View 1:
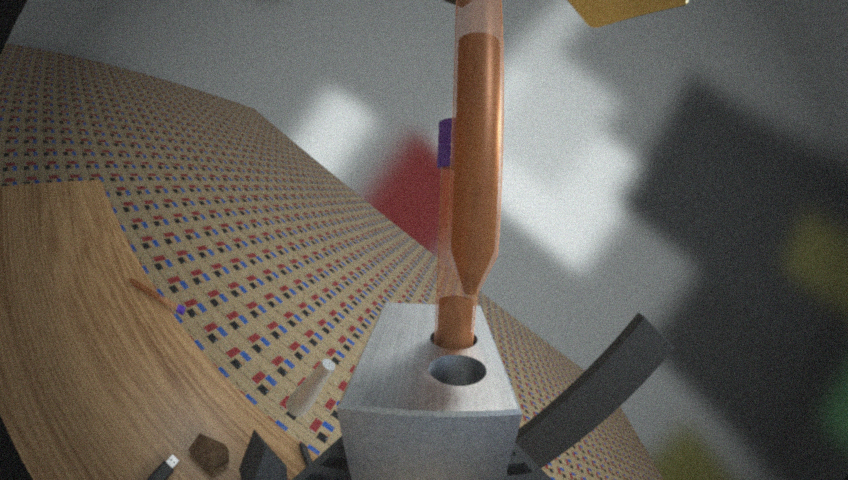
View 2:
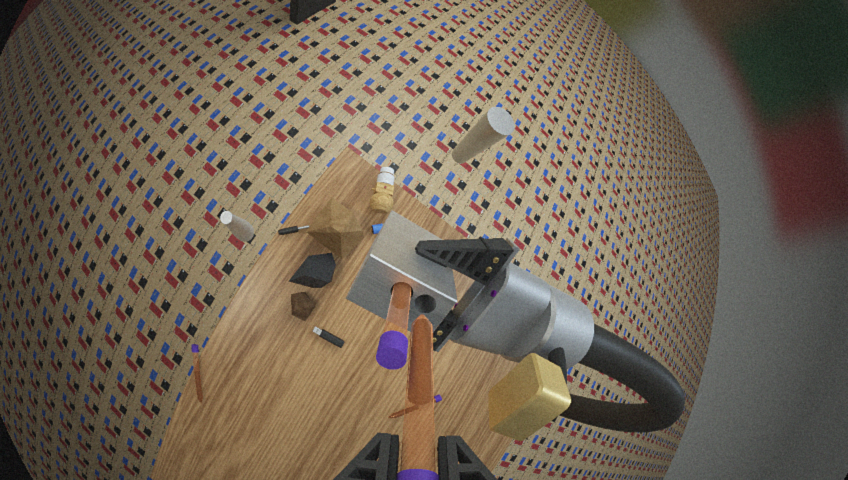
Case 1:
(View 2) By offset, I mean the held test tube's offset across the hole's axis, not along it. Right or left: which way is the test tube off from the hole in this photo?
It's off to the left.
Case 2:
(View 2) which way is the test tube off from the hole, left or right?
left
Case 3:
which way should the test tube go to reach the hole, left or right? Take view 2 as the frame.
right
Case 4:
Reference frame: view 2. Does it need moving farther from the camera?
Yes.
